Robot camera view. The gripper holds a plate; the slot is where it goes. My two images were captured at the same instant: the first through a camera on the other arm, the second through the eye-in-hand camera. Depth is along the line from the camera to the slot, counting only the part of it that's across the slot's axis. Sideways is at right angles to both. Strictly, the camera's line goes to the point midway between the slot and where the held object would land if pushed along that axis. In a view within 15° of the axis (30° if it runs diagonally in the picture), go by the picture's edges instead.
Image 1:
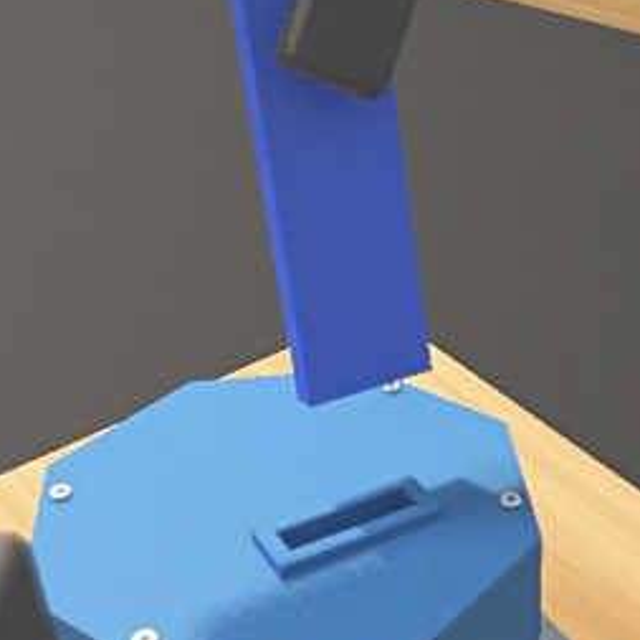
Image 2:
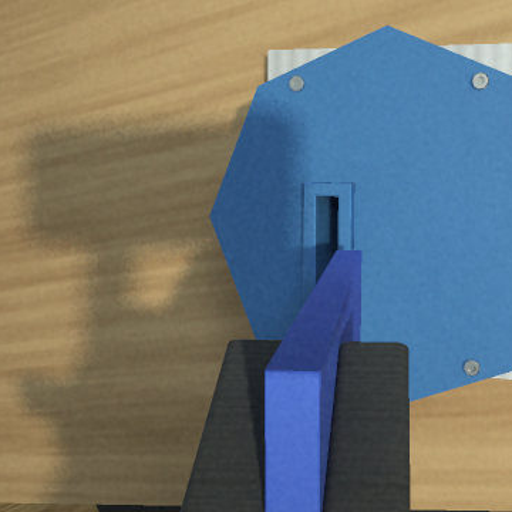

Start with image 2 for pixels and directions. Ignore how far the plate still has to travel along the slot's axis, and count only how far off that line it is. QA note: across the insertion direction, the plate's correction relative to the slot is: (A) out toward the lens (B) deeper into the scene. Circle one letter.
B

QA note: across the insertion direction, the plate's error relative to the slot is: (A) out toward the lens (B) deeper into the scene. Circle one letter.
A

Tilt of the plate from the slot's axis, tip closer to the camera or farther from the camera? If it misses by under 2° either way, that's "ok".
Farther

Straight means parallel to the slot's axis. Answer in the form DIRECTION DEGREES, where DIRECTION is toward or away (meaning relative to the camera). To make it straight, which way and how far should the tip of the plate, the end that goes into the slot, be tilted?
toward 12

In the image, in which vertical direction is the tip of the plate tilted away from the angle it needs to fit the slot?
Up

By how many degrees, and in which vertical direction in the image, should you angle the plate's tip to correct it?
7° down

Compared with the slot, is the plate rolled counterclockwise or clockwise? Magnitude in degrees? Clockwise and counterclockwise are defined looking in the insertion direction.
0°
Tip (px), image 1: x=366, y=385
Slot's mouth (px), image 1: x=347, y=516
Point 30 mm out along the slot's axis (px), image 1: x=339, y=390
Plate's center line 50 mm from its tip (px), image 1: x=329, y=145
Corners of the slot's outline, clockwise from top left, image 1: x=276, y=531, x=401, y=485, x=417, y=502, x=290, y=549
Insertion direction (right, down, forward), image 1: [0.00, 0.88, 0.48]
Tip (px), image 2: x=348, y=304
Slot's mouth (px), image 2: x=326, y=245
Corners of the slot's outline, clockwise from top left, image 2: x=315, y=196, x=337, y=196, x=336, y=295, x=314, y=294
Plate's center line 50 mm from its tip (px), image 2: x=329, y=366
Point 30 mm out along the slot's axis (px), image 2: x=284, y=260
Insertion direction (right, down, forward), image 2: [0.25, -0.09, 0.96]
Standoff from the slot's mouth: 20.0 mm
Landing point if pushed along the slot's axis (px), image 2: x=370, y=290
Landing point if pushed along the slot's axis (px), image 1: x=370, y=465
